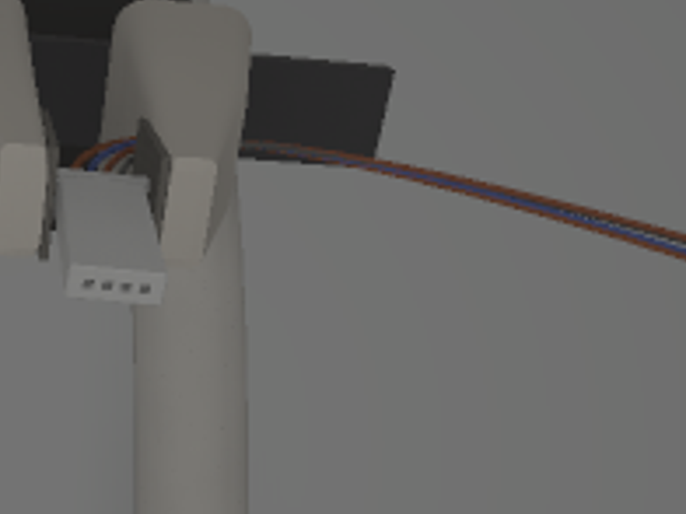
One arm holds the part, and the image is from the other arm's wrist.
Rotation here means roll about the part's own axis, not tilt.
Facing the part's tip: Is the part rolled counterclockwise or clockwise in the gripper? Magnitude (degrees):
2.3 degrees clockwise
